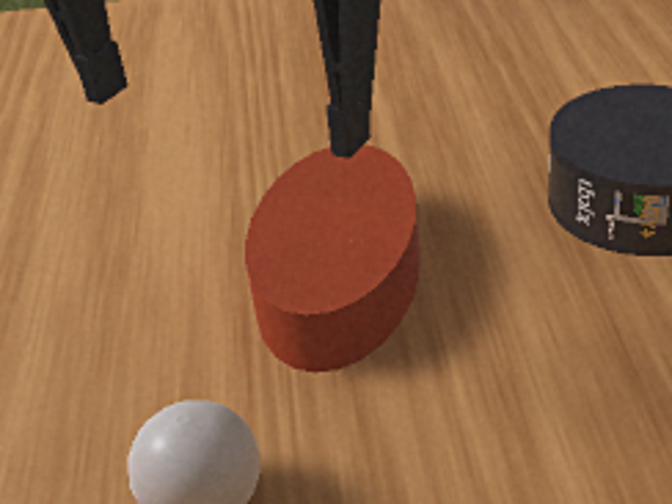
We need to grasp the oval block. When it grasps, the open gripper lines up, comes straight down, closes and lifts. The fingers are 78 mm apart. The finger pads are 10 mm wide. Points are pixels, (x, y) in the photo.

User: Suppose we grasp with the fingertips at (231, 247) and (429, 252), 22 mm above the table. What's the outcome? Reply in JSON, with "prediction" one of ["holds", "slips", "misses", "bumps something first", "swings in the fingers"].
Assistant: {"prediction": "holds"}
